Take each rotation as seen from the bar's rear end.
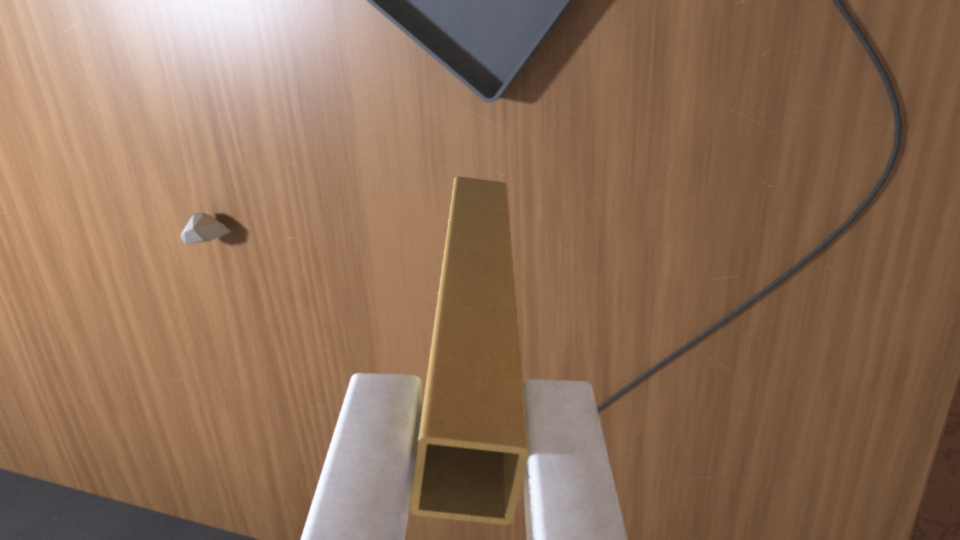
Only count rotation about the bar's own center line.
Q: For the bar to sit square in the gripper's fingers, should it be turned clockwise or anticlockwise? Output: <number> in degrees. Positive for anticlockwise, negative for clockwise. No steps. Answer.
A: +6
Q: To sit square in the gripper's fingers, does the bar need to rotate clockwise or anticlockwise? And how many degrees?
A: 6° anticlockwise
